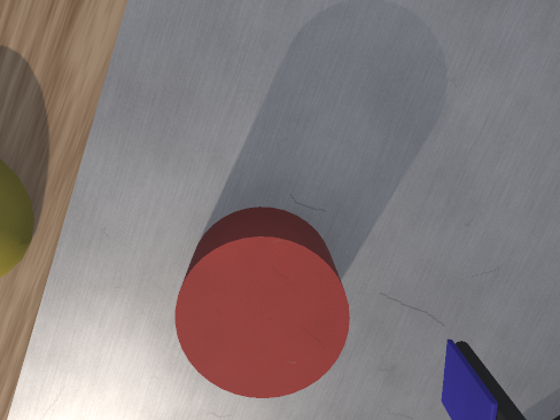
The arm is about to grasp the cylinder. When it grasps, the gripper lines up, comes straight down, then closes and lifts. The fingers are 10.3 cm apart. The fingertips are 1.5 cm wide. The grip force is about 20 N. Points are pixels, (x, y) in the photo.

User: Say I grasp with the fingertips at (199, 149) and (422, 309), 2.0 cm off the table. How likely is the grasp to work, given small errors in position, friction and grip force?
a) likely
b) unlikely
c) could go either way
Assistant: b
